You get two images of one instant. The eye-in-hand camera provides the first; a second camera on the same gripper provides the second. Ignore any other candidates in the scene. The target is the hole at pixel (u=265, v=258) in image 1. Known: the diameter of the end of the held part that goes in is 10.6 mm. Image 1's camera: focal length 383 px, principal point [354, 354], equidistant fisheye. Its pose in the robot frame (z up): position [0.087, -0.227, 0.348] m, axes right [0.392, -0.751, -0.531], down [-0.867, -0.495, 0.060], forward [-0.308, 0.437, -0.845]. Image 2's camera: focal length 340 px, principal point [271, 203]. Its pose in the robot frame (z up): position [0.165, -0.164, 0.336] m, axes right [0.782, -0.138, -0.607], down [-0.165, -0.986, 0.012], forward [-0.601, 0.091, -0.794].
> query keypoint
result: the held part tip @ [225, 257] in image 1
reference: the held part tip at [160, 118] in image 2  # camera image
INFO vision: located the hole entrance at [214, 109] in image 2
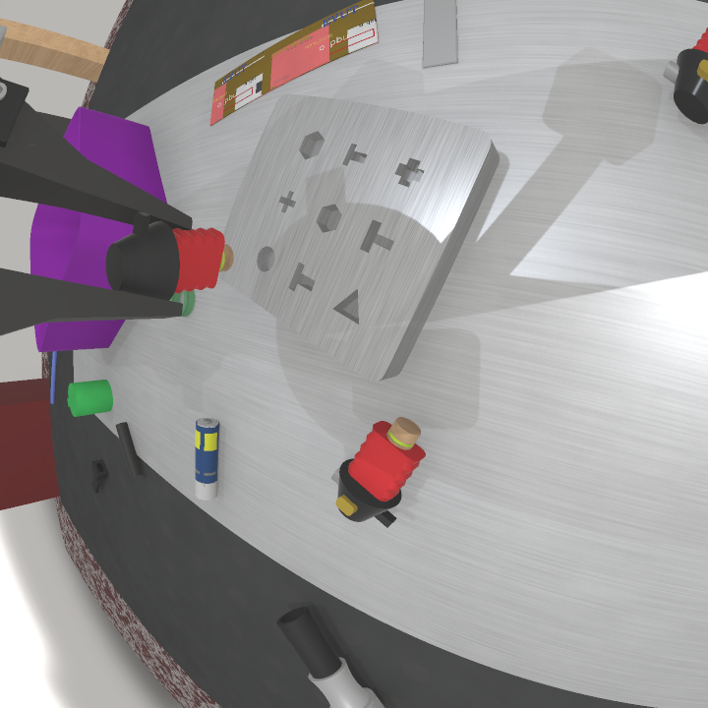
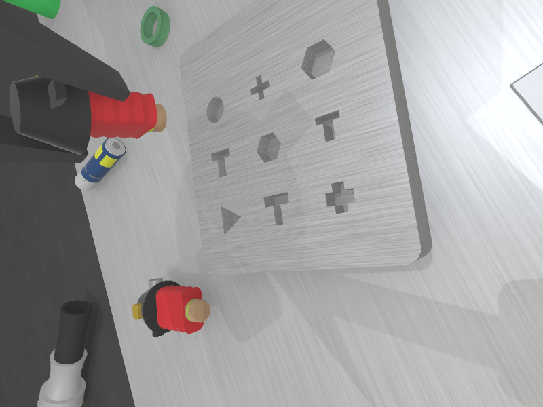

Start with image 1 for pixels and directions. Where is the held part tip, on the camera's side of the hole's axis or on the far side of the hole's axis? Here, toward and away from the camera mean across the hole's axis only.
Camera's side
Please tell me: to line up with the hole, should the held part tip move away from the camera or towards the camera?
Away
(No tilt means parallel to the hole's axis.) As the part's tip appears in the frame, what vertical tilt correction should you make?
Tip tilted down
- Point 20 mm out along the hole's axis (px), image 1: [231, 253]
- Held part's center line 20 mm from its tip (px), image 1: [181, 260]
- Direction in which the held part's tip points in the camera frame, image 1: [0.52, -0.22, 0.82]
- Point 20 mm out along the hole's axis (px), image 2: [178, 99]
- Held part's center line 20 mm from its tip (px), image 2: [106, 114]
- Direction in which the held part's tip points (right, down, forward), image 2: [0.70, -0.11, 0.70]
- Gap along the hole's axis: 30.3 mm
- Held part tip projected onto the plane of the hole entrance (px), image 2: [217, 130]
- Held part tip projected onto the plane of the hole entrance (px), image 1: [279, 266]
